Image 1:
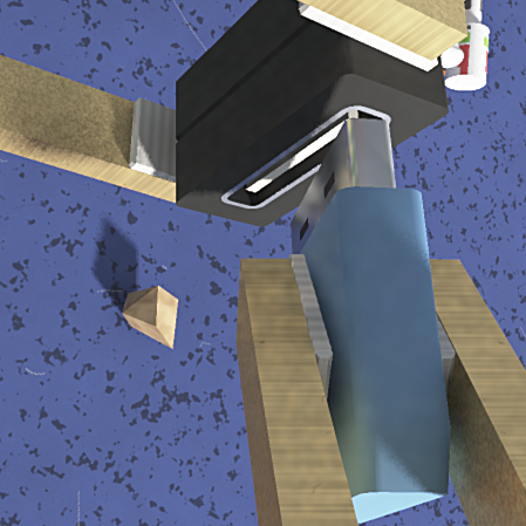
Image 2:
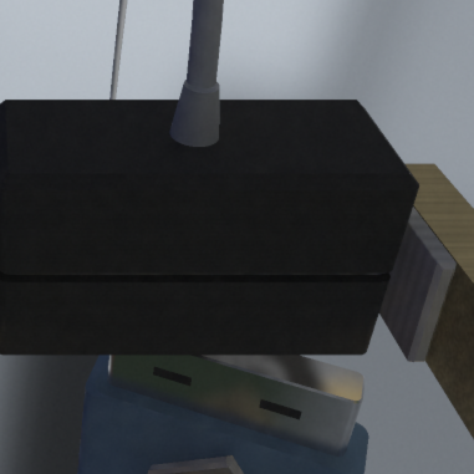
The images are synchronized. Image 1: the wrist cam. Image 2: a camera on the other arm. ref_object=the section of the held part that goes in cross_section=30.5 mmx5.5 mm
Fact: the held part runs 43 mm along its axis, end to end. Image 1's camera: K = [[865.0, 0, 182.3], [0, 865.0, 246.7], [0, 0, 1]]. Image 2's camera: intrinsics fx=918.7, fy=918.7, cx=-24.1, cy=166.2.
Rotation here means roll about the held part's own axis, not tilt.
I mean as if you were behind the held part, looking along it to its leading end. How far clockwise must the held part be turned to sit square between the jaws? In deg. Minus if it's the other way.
-4
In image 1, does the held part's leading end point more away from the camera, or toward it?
away
